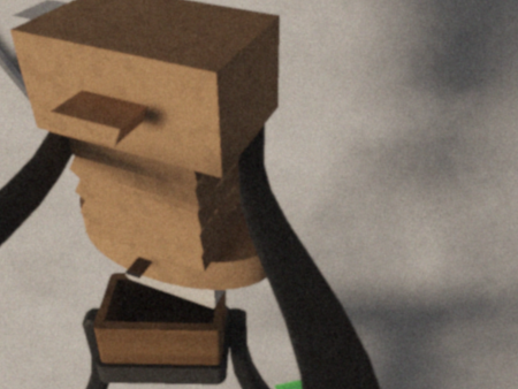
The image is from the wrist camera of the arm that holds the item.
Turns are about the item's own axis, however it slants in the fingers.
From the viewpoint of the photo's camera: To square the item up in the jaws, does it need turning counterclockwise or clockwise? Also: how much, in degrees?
counterclockwise, 22.2 degrees

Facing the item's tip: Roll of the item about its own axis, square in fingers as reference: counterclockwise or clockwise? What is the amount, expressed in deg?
counterclockwise, 22.2 degrees

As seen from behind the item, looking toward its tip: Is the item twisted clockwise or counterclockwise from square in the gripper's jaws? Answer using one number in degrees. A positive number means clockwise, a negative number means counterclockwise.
22.2

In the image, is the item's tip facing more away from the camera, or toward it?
away

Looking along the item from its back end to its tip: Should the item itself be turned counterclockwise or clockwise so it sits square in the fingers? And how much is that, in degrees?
counterclockwise, 22.2 degrees
